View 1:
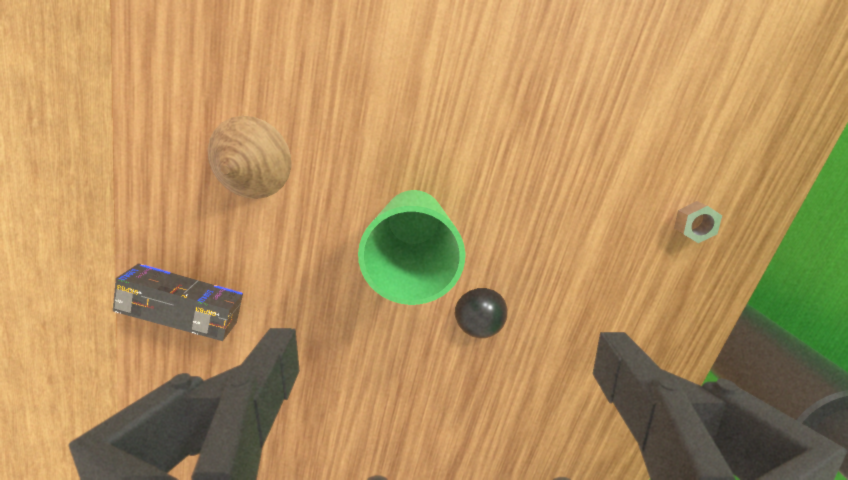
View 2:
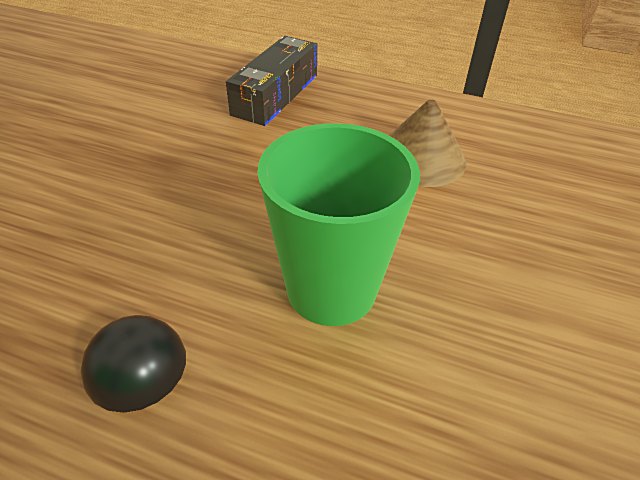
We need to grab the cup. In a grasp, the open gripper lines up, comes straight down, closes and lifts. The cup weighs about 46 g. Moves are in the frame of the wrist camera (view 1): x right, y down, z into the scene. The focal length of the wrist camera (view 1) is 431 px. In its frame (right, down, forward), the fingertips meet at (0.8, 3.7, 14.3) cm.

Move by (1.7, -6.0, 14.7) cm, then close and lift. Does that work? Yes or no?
No

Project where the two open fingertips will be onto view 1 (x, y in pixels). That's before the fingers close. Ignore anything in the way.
(387, 204) and (534, 206)

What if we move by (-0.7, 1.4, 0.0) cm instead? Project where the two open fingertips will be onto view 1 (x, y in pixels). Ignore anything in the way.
(275, 391) and (573, 394)
